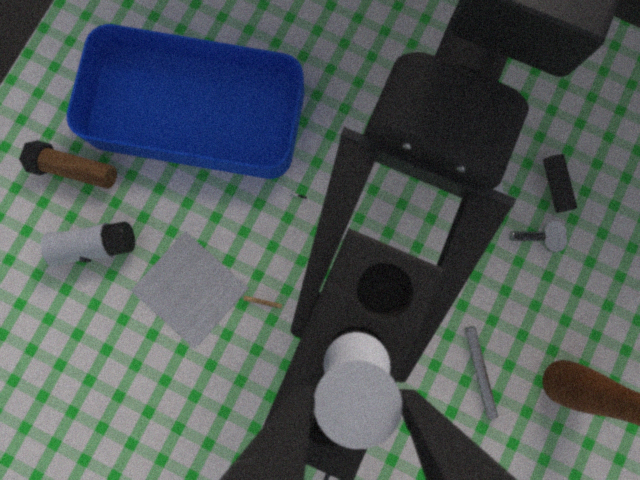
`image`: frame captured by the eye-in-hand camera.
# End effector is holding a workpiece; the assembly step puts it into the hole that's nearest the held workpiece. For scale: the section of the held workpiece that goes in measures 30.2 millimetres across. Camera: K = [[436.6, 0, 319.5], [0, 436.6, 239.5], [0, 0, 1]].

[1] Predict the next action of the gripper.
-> It's lined up and straight, so slide it straight in.
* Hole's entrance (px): (357, 355)
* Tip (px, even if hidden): (356, 356)
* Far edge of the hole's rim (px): (360, 383)
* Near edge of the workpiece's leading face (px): (352, 330)
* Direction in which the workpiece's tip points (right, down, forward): [0.08, 0.02, 1.00]
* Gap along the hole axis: 3.3 mm
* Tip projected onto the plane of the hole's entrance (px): (356, 354)
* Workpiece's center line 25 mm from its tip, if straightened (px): (358, 370)
